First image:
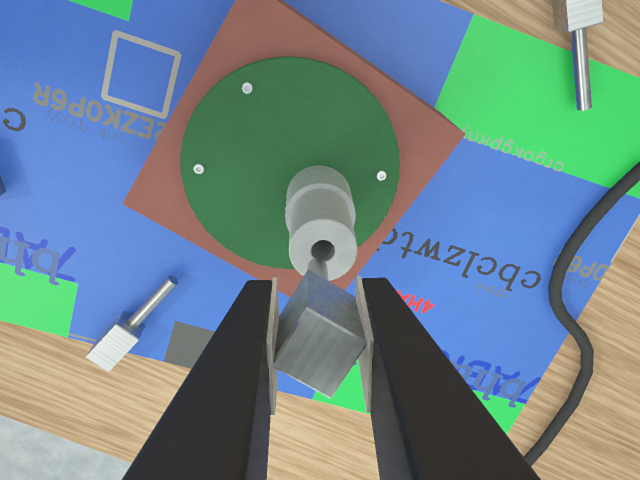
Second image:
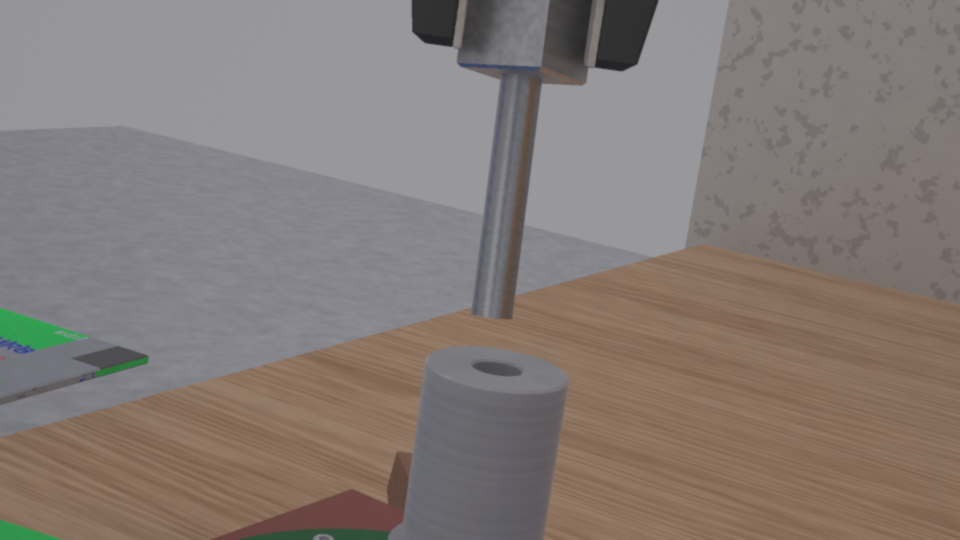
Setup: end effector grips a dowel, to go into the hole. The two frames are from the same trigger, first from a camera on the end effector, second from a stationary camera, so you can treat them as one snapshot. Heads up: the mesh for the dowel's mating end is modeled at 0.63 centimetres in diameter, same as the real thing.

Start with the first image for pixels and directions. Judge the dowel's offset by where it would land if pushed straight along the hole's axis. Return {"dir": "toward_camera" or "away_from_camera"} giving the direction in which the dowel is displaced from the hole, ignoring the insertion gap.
{"dir": "away_from_camera"}
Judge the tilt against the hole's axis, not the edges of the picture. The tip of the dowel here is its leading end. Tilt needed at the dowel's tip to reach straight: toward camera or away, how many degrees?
Toward, 11°
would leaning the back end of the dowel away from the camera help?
yes
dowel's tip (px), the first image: (317,267)
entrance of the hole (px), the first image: (323,251)
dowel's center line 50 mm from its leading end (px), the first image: (318,327)
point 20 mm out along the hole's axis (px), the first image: (325,280)
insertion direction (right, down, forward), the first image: [-0.03, -0.41, 0.91]
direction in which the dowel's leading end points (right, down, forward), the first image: [-0.01, -0.22, 0.98]
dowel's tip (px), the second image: (491,316)
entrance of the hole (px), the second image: (497,367)
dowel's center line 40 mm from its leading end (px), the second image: (524,53)
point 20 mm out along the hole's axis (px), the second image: (516,241)
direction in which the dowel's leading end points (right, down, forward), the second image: [-0.12, 0.99, 0.02]
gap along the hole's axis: 8.3 mm
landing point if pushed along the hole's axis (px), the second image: (483,368)
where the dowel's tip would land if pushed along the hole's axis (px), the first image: (316,256)
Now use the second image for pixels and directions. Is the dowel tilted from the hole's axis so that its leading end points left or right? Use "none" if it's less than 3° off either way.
none
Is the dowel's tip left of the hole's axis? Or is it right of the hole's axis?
left
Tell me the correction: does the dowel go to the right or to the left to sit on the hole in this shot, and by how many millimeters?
To the right, 2.1 millimeters
